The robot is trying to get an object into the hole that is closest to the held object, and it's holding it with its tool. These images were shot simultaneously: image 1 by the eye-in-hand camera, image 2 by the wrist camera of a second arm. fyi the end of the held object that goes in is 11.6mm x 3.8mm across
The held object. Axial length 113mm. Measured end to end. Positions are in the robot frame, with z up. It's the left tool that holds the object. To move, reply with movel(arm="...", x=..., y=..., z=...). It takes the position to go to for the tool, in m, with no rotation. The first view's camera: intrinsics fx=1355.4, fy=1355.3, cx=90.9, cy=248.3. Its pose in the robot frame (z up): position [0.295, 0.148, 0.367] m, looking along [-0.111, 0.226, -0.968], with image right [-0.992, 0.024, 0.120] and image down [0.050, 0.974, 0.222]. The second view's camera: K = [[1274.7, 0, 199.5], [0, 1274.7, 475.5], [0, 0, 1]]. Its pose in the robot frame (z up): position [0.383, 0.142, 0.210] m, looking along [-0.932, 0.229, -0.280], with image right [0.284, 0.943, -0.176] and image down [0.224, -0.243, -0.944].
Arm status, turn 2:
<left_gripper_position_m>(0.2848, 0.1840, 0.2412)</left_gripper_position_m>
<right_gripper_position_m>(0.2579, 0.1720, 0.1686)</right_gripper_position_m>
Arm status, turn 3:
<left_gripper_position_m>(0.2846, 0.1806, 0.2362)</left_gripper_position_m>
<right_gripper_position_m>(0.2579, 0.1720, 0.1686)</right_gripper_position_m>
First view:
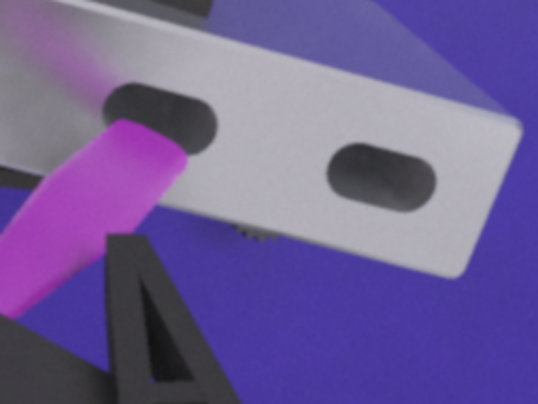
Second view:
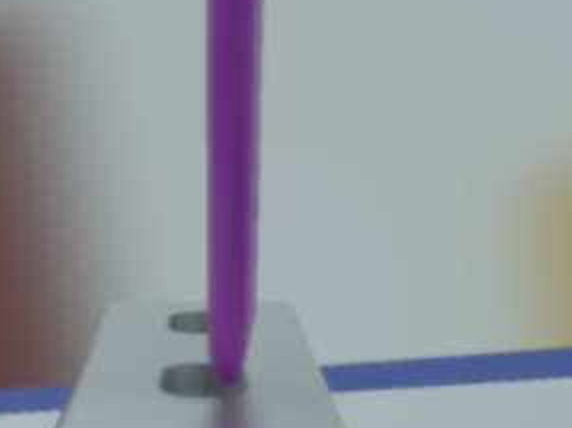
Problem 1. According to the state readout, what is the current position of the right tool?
(0.2579, 0.1720, 0.1686)
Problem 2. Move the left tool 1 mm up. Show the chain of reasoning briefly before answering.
Now at (0.2846, 0.1806, 0.2362)
Move by (0.0000, 0.0000, 0.0010)
x: 0.2846 + 0.0000 = 0.2846
y: 0.1806 + 0.0000 = 0.1806
z: 0.2362 + 0.0010 = 0.2372
Answer: movel(arm="left", x=0.2846, y=0.1806, z=0.2372)
